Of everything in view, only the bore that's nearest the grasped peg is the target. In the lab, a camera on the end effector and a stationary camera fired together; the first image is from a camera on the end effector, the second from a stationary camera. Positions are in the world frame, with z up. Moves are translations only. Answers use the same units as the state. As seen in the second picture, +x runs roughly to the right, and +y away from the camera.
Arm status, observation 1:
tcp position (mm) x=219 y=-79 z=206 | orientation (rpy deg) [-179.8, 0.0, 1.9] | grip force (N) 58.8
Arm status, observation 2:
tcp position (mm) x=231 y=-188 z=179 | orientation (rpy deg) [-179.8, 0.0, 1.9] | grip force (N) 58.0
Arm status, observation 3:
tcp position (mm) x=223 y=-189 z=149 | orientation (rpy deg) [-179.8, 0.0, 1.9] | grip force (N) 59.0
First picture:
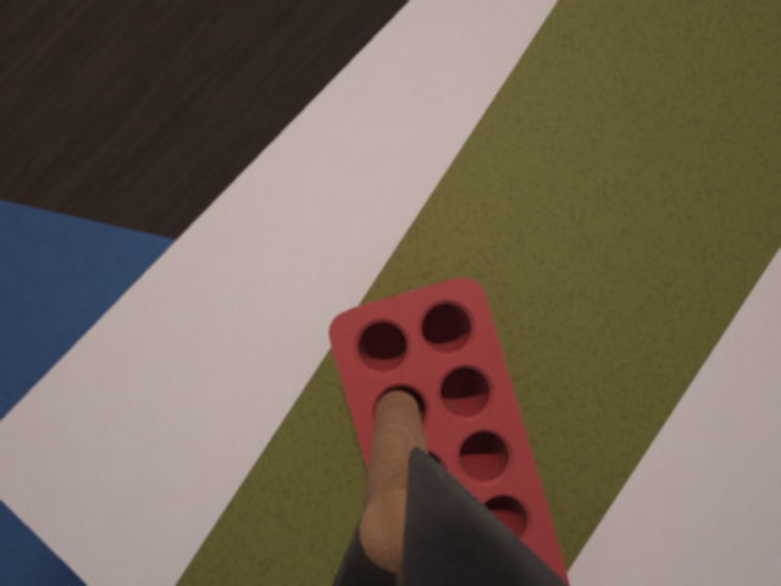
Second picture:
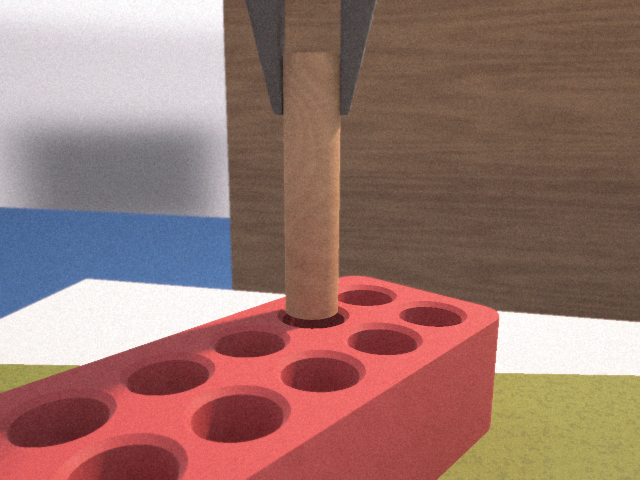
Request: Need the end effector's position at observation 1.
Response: x=219 y=-79 z=206
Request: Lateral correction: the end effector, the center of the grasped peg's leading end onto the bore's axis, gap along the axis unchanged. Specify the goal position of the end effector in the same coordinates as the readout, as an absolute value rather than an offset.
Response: x=224 y=-191 z=149
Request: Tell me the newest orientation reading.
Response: [-179.8, 0.0, 1.9]
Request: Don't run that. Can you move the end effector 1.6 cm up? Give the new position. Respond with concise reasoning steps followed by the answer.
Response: Now at x=223 y=-189 z=149
Move by x=0 y=0 z=16
x: 223 + 0 = 223
y: -189 + 0 = -189
z: 149 + 16 = 165
=> x=223 y=-189 z=165
